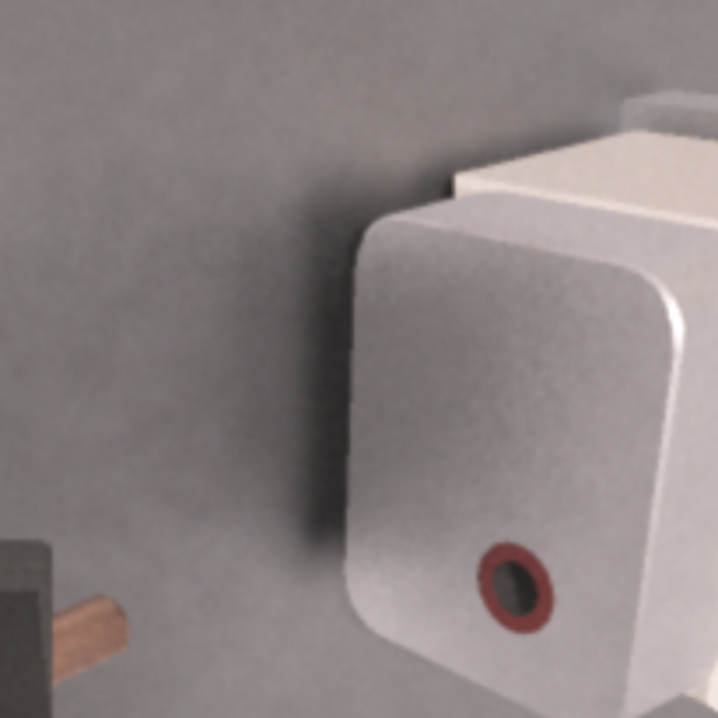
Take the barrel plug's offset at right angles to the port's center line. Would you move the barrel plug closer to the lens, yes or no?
Yes
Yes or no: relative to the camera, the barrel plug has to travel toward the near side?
Yes
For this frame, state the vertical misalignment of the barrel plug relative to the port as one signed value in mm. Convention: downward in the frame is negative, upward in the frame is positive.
+11.5 mm
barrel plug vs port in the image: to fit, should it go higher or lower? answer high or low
low
